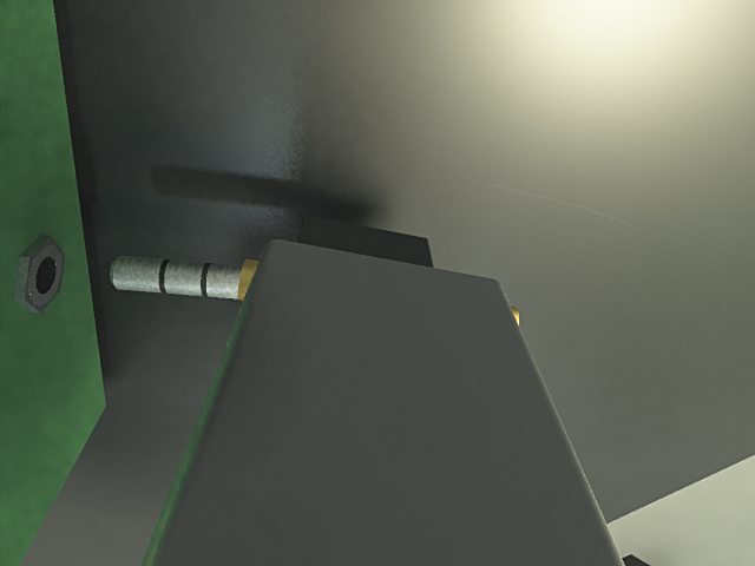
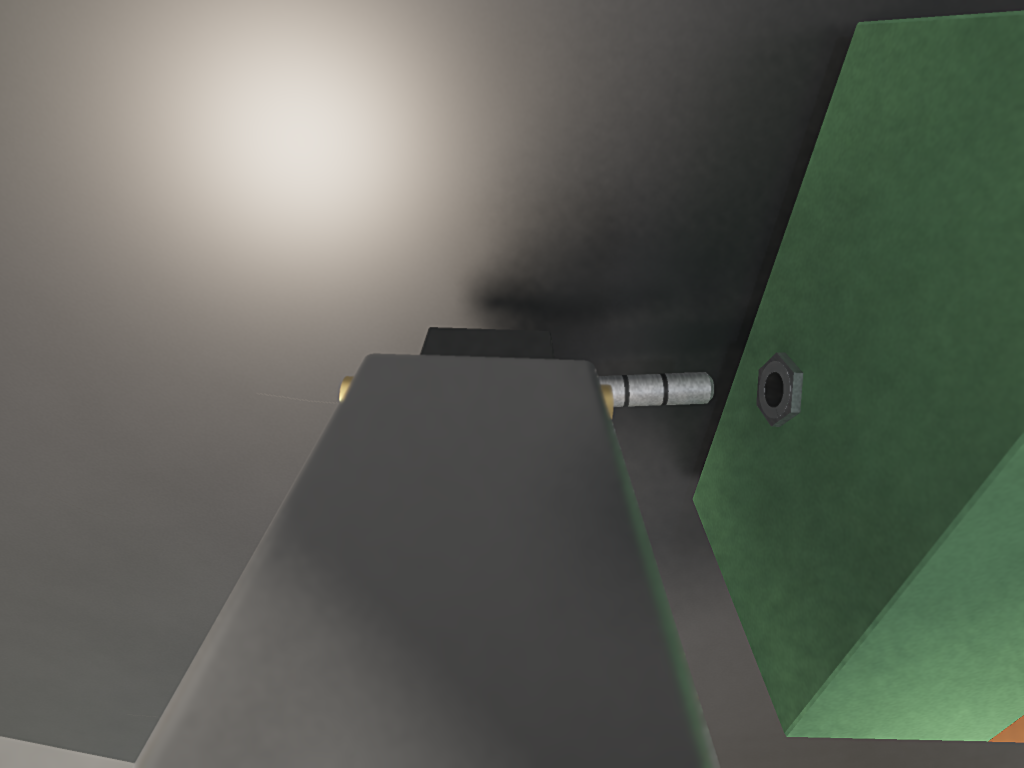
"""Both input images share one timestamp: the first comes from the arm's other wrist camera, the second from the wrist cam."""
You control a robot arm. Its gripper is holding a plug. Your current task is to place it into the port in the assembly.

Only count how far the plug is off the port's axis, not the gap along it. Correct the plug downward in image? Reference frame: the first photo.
Yes
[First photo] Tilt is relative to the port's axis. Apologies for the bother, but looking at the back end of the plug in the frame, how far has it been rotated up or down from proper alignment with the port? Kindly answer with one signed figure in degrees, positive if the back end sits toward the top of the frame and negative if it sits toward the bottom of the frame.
+5°
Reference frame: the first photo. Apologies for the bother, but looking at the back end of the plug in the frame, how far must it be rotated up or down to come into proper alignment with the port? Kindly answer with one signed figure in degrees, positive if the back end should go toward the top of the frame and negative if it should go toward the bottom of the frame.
-5°
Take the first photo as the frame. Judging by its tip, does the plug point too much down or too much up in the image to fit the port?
down
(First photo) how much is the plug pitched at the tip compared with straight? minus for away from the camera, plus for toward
-3°
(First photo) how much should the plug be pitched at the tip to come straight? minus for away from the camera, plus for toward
+3°
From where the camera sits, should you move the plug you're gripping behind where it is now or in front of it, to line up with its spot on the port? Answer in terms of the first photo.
In front
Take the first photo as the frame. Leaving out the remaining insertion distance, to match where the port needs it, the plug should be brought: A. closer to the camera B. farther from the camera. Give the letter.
A
